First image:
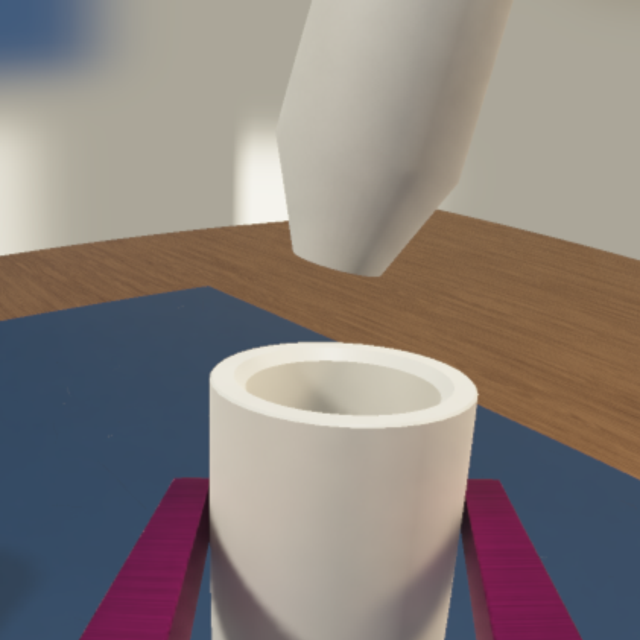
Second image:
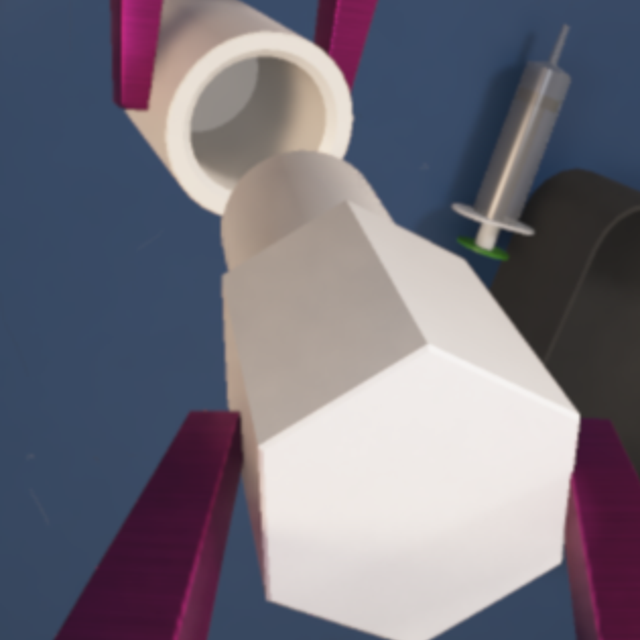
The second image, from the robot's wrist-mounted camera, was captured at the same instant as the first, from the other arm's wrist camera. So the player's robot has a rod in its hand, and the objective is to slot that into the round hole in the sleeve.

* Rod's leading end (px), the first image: [337, 262]
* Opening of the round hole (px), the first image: [344, 377]
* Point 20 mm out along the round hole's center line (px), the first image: [352, 254]
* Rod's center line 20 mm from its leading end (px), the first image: [369, 147]
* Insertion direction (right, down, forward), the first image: [-0.06, 0.93, 0.37]
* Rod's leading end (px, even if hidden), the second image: [288, 197]
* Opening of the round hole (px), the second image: [261, 128]
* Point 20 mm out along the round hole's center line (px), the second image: [291, 155]
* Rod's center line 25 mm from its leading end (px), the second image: [305, 238]
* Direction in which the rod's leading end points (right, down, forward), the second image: [-0.25, -0.45, 0.86]
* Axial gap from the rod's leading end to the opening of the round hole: 16.9 mm
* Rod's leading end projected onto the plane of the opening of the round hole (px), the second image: [263, 172]
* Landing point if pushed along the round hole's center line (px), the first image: [331, 359]

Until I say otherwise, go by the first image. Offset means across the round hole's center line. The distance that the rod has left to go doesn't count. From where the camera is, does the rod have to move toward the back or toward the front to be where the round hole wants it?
front

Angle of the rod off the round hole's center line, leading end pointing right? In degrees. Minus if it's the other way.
-12

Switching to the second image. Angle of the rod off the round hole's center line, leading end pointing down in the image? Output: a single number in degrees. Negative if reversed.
3

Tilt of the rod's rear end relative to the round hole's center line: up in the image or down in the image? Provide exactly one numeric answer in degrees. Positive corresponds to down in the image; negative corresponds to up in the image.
-3

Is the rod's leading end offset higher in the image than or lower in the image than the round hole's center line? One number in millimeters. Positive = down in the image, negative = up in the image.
10.2

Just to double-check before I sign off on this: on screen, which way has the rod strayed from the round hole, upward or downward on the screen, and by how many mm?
Downward, 10.2 mm

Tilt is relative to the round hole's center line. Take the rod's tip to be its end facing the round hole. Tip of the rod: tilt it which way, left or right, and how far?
12° to the left
